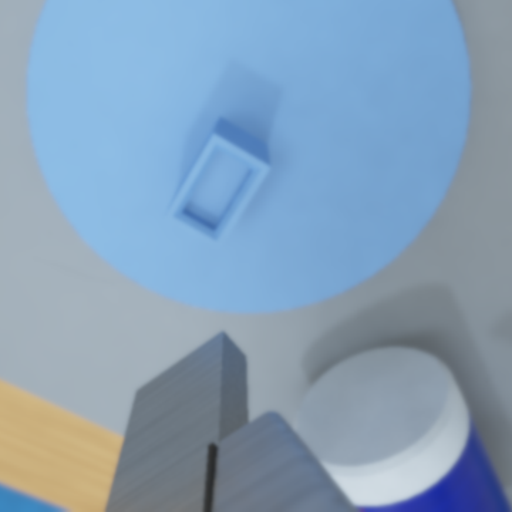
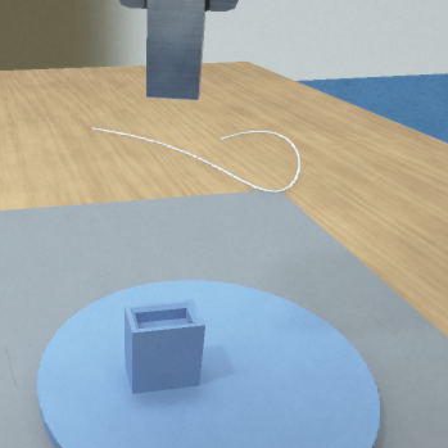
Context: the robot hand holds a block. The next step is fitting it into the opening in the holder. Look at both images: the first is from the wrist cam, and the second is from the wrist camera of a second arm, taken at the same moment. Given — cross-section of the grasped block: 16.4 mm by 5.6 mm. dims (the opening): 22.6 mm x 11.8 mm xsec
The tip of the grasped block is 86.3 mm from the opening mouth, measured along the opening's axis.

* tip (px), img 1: x=191, y=371
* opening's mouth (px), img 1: x=216, y=193
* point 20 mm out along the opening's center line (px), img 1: x=211, y=214
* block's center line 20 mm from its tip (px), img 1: x=177, y=482
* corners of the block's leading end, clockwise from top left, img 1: x=136, y=388, x=223, y=328, x=246, y=354, x=160, y=413
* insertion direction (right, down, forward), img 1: [0.01, -0.25, 0.97]
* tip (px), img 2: x=173, y=96
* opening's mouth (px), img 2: x=164, y=315
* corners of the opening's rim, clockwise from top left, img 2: x=134, y=309, x=186, y=304, x=194, y=320, x=139, y=326
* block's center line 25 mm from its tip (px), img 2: x=176, y=5
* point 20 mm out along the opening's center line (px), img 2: x=165, y=273
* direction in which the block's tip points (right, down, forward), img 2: [0.00, 0.80, 0.60]
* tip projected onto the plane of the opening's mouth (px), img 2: x=163, y=318
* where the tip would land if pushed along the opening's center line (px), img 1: x=221, y=198
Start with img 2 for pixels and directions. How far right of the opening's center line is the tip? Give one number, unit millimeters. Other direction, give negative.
-0.3
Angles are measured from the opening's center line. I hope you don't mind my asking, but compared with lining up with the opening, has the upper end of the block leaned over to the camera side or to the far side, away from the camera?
Camera side
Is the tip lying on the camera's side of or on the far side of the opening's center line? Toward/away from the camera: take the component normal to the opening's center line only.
camera's side
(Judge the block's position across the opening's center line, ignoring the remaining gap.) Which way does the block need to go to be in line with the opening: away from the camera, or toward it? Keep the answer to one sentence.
It needs to go away from the camera.
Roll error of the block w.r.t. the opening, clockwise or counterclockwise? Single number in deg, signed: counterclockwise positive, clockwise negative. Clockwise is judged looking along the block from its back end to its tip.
-21
